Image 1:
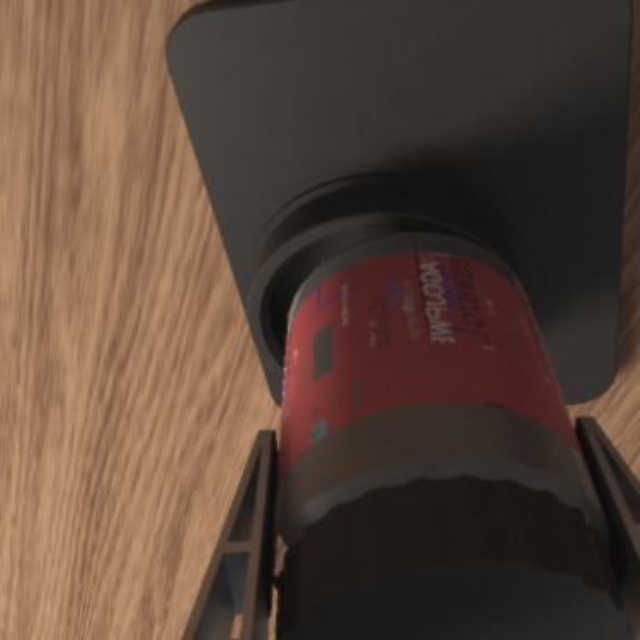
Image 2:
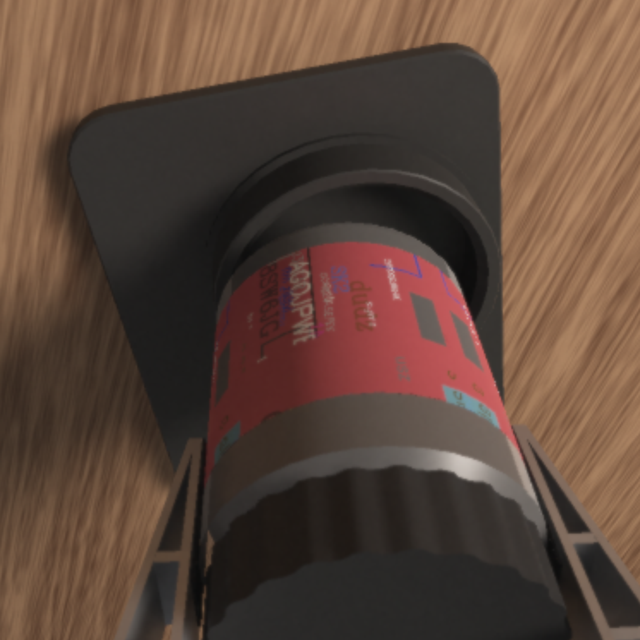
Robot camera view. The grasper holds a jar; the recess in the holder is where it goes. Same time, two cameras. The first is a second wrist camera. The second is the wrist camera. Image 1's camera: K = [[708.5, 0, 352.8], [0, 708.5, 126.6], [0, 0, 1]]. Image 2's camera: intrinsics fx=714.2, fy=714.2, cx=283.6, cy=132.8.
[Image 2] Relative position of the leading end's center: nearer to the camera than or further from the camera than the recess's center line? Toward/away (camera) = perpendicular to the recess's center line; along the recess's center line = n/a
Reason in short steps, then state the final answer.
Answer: Image 2: leading end at (339, 316), recess at (359, 296)
Image 1: leading end at (407, 322), recess at (386, 325)
Let g be the gap along the axis, d the offset away from image 2's camera, and s the offset to the right in image 2
s ≈ -5.8 mm
In image 2 it looks 3.1 mm out along the axis: 0.67 g + 0.74 d + 0.02 s = 3.1
In image 1 it looks -0.8 mm out along the axis: 0.72 g - 0.68 d + 0.16 s = -0.8
Solving: g = 2.3 mm, d = 2.3 mm
Final answer: further
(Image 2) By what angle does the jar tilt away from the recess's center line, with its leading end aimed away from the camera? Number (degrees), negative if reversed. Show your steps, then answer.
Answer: If it were straight, the jar would be seen about 43° from end-on
It's seen about 44° from end-on
Its back end leans 44 - 43 = 1° further from the camera, so its leading end points nearer to the camera
Final answer: -1
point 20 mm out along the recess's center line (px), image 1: (385, 394)
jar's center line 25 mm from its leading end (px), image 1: (419, 411)
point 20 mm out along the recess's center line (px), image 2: (378, 359)
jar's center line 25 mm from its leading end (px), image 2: (351, 405)
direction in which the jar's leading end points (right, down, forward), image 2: [-0.03, -0.48, 0.87]
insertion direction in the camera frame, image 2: [-0.11, -0.46, 0.88]
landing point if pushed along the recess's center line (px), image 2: (337, 310)
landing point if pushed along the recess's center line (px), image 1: (407, 315)
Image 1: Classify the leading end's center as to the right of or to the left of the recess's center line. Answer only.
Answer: right
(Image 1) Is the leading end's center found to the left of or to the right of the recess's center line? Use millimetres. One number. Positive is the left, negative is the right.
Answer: -5.2
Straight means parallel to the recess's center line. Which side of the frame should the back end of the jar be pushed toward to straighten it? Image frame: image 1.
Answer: Left
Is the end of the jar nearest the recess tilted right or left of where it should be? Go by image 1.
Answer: left
